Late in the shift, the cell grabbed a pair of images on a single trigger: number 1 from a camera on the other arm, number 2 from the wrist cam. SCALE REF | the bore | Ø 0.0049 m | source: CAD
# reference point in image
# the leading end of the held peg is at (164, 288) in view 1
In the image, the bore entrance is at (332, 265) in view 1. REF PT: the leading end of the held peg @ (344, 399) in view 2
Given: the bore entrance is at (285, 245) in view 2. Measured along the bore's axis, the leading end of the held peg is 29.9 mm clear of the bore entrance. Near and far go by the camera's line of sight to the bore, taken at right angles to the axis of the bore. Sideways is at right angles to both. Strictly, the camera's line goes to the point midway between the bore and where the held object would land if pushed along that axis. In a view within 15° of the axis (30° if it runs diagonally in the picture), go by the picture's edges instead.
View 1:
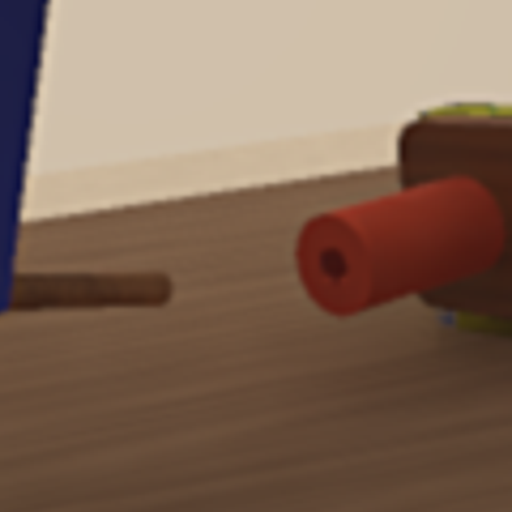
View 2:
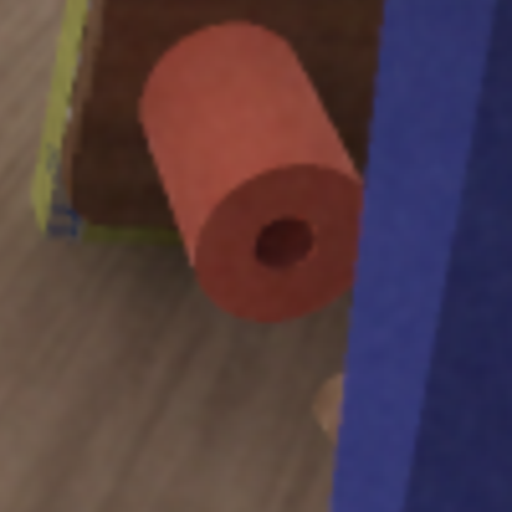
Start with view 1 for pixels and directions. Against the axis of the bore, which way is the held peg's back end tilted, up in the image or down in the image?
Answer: up
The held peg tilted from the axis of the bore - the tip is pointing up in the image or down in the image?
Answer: down
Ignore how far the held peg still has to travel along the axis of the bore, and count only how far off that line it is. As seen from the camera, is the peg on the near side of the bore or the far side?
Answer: far
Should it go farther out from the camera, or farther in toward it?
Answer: Farther in toward the camera, 2 mm.
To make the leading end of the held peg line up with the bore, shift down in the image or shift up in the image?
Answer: down
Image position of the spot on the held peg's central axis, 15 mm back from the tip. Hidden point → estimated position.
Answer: (76, 290)
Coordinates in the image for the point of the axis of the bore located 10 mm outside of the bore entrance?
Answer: (284, 280)
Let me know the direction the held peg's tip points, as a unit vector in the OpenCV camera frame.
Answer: [0.77, 0.12, 0.63]
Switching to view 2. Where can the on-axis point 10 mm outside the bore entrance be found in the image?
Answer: (310, 303)
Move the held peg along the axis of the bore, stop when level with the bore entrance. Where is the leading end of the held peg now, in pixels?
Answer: (263, 212)
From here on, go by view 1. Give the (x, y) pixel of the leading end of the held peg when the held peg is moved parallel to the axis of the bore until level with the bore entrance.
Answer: (318, 243)
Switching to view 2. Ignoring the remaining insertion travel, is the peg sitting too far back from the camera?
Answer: No.
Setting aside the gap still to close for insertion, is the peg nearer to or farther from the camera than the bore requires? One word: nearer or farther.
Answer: nearer
